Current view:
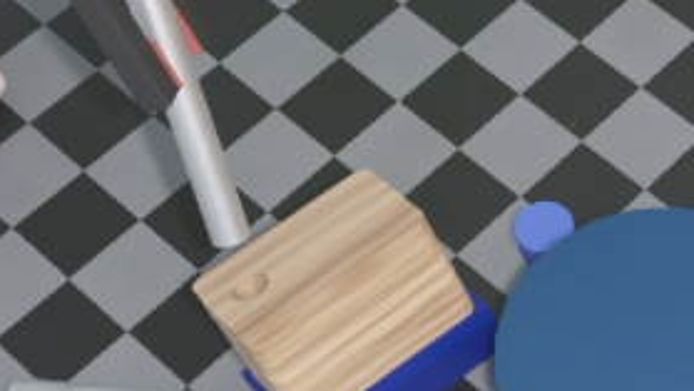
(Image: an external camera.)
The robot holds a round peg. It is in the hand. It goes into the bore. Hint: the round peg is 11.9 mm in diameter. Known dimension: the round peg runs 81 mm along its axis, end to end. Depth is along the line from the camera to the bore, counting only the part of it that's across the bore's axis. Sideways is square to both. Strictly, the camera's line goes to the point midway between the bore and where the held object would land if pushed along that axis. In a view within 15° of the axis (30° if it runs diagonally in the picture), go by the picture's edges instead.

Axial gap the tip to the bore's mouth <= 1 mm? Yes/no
no
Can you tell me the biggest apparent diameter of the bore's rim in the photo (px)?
41
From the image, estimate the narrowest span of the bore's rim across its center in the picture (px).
22
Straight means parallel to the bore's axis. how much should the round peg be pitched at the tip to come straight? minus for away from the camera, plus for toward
-9°
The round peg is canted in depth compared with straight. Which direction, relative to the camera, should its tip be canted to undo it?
Away from the camera
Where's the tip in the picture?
(232, 241)
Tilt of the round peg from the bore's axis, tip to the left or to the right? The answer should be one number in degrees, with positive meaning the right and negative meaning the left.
-13
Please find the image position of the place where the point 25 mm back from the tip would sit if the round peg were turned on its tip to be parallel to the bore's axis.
(192, 180)
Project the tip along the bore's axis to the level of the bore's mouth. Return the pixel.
(261, 284)
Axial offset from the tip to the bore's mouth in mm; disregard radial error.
18.8 mm
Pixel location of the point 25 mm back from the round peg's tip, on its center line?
(207, 167)
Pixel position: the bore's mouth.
(250, 287)
